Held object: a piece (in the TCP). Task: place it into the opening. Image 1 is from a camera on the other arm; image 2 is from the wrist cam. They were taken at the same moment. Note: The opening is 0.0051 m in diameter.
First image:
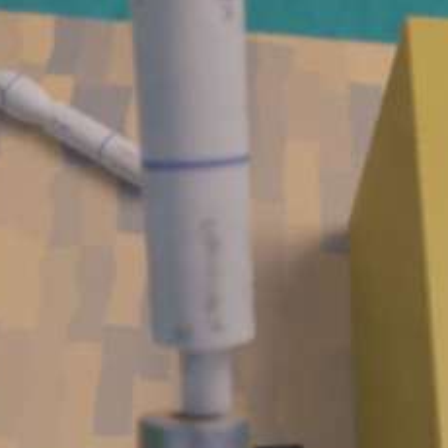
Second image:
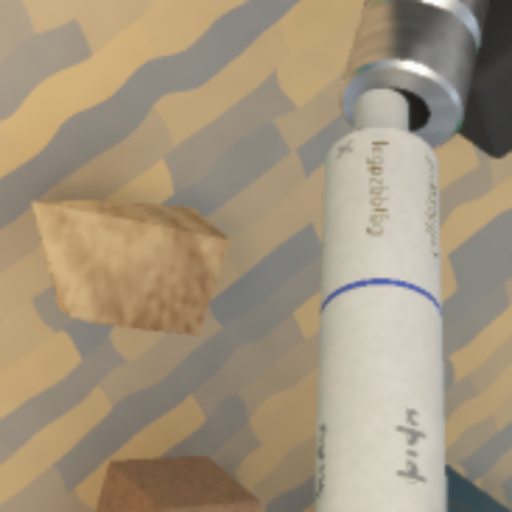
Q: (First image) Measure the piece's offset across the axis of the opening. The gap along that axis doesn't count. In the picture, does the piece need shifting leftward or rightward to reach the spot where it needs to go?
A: It needs shifting leftward.
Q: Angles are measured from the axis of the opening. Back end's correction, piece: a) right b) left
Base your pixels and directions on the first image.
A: a
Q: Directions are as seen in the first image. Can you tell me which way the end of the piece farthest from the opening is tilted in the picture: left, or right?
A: Left
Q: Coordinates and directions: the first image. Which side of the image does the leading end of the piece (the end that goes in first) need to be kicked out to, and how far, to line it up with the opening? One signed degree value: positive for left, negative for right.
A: 3°
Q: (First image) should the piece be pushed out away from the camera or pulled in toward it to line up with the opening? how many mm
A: pulled in toward the camera, 1.2 mm
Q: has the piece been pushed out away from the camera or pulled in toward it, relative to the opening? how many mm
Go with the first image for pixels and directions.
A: pushed out away from the camera, 1.2 mm
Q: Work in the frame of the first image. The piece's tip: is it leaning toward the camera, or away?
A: away
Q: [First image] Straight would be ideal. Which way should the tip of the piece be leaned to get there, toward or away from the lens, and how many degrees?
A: Toward the lens, 10°
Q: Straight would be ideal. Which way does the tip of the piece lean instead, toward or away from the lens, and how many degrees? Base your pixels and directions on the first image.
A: Away from the lens, 10°
